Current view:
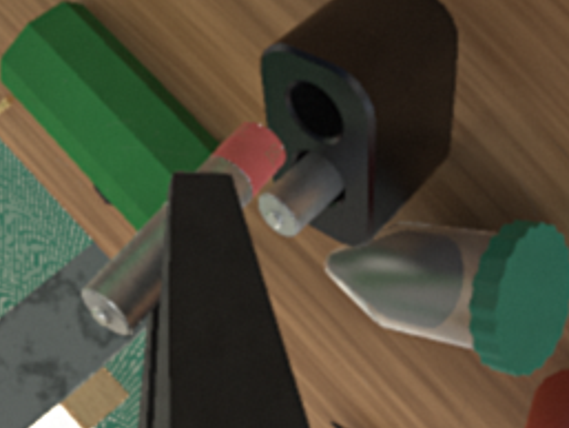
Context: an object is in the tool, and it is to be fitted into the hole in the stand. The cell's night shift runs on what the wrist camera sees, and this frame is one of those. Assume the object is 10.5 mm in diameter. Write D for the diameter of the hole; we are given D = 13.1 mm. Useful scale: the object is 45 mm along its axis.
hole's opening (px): (313, 112)
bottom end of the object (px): (262, 143)
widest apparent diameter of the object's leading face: 55 px
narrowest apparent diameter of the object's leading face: 30 px
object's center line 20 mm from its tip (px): (196, 215)
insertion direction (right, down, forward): [0.73, -0.58, 0.35]
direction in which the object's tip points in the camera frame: [0.65, -0.65, 0.39]
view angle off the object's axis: 56.4°
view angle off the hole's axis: 54.0°
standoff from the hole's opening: 13 mm
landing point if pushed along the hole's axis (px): (307, 105)
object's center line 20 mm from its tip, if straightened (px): (186, 207)
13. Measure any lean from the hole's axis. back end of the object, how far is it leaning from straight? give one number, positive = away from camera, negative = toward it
-2.1°
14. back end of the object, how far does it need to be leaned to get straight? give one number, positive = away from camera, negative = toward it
+2.1°
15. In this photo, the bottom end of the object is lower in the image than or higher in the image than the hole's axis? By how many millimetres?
2 mm higher
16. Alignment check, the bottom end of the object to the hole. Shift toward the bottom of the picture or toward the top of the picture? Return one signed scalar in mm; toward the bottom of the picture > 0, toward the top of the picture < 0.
+2
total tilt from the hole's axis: 6.4°
